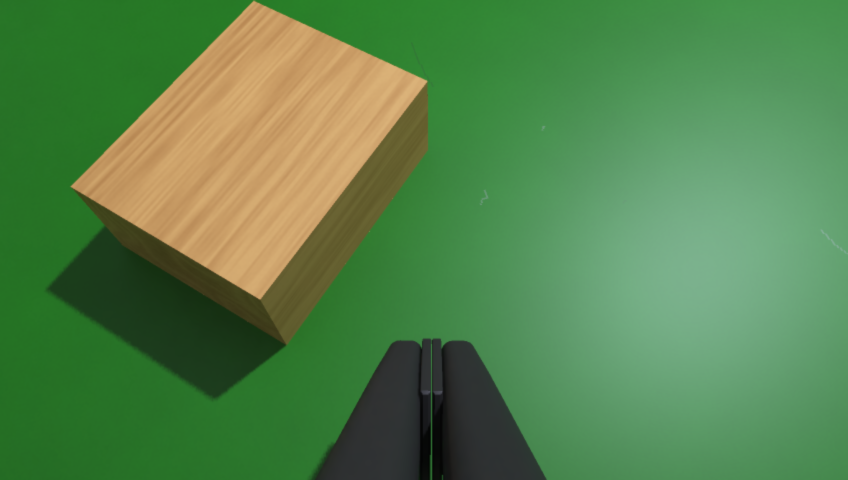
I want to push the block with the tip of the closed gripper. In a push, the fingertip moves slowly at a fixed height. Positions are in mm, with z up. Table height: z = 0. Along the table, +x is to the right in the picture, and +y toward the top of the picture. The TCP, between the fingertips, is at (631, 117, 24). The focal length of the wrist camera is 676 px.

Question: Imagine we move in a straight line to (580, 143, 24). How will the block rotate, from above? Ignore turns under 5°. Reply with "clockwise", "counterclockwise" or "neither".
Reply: clockwise

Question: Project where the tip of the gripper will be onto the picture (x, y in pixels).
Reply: (206, 267)

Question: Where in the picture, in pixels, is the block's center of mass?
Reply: (269, 166)
